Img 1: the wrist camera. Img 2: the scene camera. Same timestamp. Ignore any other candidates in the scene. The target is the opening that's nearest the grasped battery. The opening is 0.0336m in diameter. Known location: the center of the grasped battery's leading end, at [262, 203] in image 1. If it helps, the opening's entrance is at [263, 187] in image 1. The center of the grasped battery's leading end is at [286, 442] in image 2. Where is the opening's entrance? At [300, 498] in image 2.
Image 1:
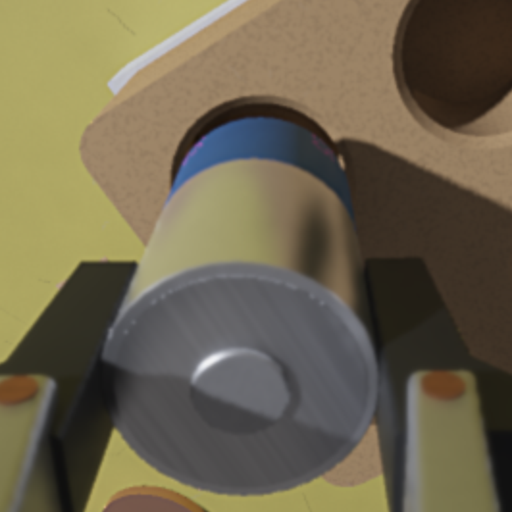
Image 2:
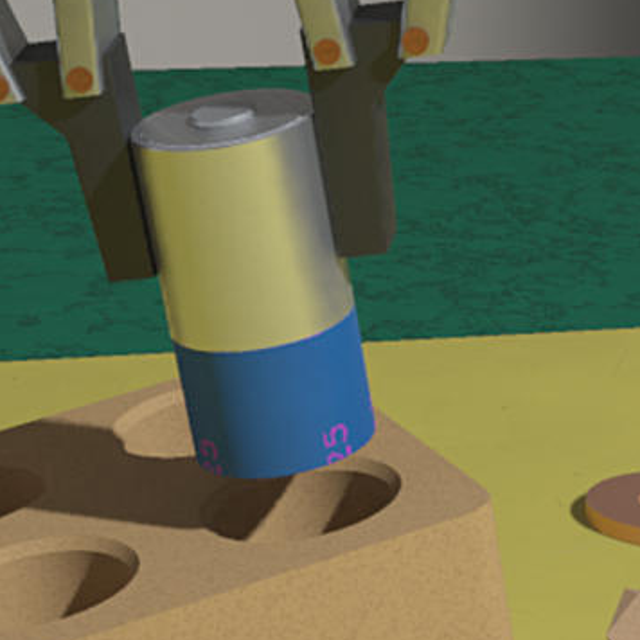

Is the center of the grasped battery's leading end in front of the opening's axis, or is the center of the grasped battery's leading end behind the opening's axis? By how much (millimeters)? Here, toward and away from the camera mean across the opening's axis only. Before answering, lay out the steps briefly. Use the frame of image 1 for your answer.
Image 1: tip at [262, 203], opening at [263, 187]
Image 2: tip at [286, 442], opening at [300, 498]
Let g be the gap along the axis, d the offset away from image 1's camera, and s the offset to the right in image 1
s ≈ 0.2 mm
In image 1 it looks 3.0 mm out along the axis: 0.34 g + 0.94 d = 3.0
In image 2 it looks 10.4 mm out along the axis: 0.92 g + 0.36 d + 0.14 s = 10.4
Solving: g = 11.7 mm, d = -1.0 mm
Answer: in front, 1.0 mm
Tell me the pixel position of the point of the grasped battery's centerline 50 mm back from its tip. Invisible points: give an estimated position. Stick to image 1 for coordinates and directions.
[246, 340]
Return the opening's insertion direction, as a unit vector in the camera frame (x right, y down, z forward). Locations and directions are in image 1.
[-0.01, -0.41, 0.91]
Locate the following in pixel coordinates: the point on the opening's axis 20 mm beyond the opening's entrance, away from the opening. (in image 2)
[280, 396]
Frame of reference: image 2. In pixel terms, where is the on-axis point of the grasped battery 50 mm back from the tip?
[236, 178]
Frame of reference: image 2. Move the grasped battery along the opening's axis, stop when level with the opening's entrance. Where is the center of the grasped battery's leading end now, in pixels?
[297, 500]
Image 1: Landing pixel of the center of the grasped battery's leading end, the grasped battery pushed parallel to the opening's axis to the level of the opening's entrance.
[264, 182]
